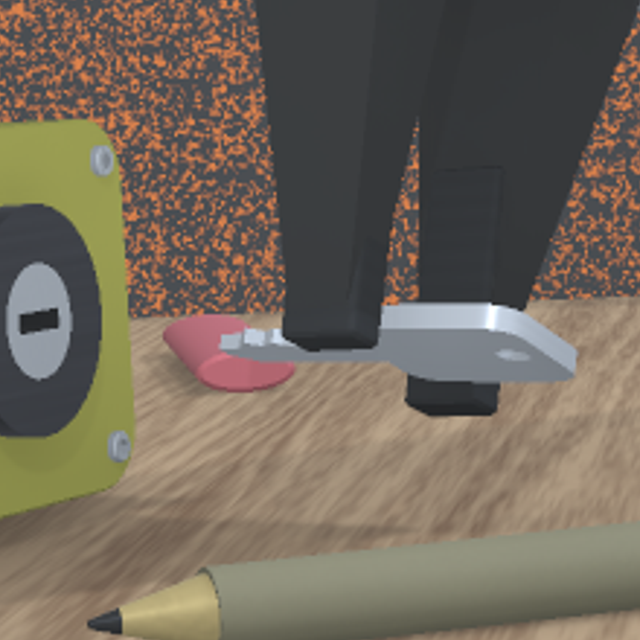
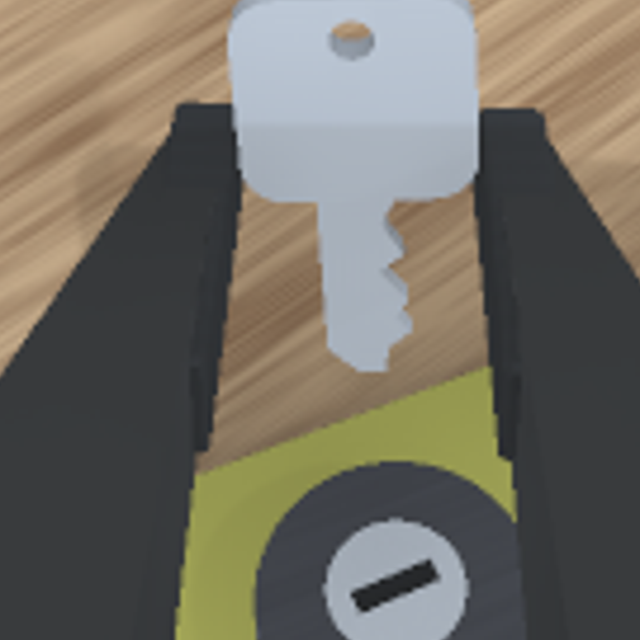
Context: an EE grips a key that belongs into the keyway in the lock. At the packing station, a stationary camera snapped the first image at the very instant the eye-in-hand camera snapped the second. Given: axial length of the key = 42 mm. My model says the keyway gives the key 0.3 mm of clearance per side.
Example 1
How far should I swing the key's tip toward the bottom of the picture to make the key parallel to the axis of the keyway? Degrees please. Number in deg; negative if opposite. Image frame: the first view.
0

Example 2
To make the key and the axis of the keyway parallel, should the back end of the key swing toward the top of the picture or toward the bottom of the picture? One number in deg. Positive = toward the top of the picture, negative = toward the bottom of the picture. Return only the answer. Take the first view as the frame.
0

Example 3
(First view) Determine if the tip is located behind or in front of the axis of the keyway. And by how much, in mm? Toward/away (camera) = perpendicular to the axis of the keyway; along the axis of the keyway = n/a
0.3 mm behind

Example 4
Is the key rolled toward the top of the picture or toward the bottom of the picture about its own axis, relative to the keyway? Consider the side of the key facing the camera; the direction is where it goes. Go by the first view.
Up

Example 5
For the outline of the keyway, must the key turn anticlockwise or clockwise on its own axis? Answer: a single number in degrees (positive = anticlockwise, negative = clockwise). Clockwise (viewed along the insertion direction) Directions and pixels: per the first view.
23
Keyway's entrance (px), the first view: [39, 321]
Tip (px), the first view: [225, 345]
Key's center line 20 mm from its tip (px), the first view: [374, 344]
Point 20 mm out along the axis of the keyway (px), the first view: [177, 320]
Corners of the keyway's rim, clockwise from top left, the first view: [18, 314], [58, 307], [59, 327], [19, 335]
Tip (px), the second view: [372, 363]
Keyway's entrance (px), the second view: [395, 586]
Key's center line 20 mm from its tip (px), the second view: [362, 197]
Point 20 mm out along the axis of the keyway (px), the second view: [387, 438]
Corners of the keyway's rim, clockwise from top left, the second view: [350, 592], [430, 558], [441, 579], [359, 614]
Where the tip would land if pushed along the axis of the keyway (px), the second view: [384, 560]
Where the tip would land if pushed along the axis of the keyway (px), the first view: [40, 345]
